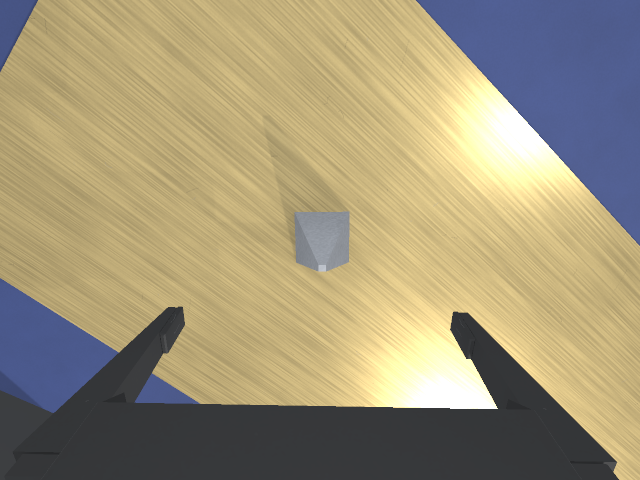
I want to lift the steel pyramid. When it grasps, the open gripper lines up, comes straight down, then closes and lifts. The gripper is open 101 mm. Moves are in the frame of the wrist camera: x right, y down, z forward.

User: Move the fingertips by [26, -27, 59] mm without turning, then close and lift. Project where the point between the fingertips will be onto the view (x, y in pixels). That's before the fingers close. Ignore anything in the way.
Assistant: [366, 244]

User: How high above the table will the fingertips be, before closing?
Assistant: 18 mm

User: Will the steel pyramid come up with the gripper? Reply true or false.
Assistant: true
